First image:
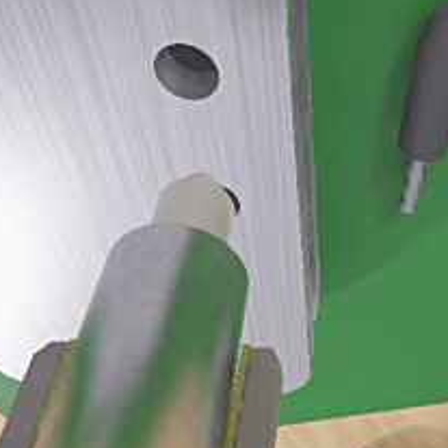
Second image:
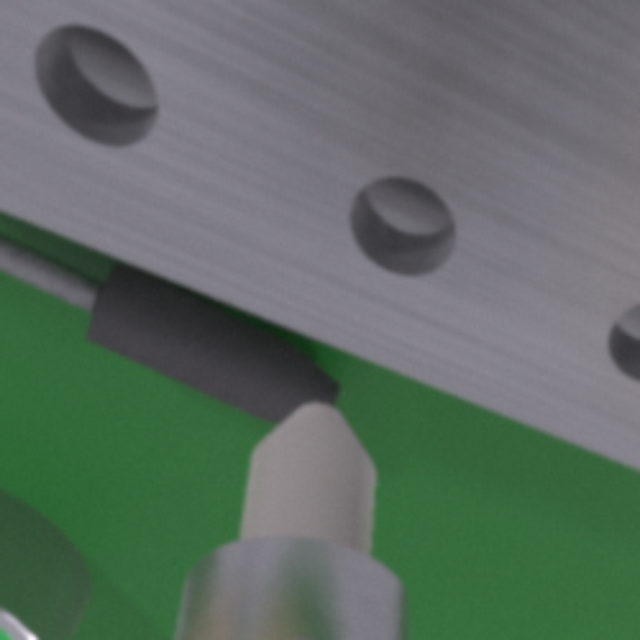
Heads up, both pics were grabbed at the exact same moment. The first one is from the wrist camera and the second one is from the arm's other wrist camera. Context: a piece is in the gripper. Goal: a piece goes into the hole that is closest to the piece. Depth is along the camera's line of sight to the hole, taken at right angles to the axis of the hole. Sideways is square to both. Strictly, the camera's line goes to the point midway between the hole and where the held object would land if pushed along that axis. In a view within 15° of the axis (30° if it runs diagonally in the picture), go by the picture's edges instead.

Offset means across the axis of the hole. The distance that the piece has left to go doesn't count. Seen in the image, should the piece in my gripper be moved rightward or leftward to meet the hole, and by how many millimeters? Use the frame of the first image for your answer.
Leftward, 6 mm

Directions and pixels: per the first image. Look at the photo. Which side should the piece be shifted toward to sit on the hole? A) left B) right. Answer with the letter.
A

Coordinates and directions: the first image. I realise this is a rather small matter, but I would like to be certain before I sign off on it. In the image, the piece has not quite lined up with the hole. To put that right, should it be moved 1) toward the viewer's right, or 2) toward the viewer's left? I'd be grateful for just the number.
2

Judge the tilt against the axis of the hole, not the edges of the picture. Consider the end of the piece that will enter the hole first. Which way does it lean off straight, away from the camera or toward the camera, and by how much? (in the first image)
Away from the camera, 8°
